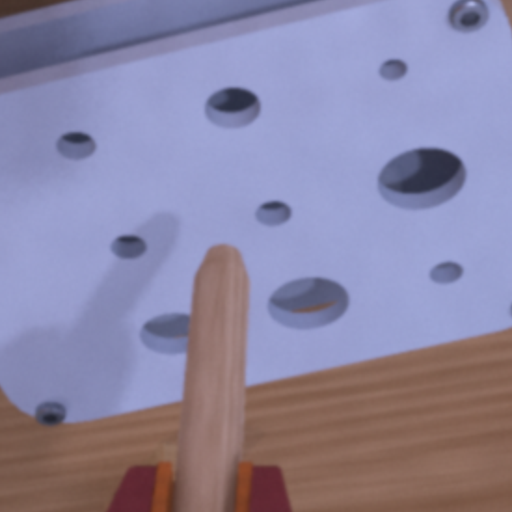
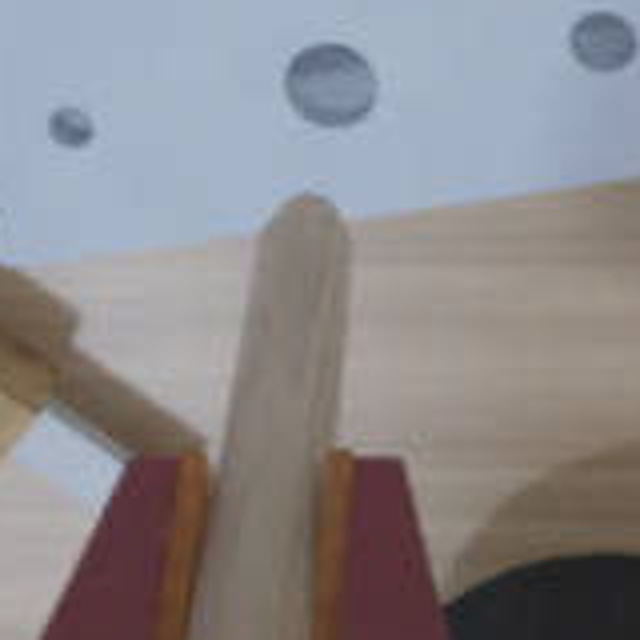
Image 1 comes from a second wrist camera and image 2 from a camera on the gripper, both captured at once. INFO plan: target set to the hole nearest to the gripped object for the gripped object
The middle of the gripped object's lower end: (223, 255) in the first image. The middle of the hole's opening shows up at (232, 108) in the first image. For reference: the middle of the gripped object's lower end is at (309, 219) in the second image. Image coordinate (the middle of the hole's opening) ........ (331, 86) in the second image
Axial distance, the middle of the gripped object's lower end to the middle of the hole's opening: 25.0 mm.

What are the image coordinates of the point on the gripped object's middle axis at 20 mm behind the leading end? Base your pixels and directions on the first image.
(214, 390)
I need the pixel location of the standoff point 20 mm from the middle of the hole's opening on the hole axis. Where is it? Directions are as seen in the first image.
(239, 212)
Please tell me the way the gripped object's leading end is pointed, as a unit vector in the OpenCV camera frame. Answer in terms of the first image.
[0.01, -0.64, 0.77]
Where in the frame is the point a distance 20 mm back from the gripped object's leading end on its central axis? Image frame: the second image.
(287, 382)
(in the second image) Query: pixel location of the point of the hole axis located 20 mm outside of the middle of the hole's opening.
(289, 210)
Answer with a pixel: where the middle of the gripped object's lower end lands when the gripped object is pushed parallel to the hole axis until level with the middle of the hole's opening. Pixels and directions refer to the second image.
(358, 62)
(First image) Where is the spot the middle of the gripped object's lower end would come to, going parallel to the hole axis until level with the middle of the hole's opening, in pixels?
(216, 121)
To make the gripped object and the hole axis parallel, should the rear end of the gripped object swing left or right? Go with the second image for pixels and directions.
left
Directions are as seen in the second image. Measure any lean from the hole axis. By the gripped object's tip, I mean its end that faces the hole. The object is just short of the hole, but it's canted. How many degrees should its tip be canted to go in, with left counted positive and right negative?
-5°
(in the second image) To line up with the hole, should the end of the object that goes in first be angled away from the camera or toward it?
toward
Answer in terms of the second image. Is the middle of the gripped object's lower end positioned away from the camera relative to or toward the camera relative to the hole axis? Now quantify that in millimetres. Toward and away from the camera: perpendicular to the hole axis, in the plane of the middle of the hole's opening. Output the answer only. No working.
3 mm toward
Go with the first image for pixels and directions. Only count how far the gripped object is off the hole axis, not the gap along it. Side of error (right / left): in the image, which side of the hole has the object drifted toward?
Left
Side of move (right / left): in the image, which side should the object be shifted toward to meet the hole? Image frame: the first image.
Right
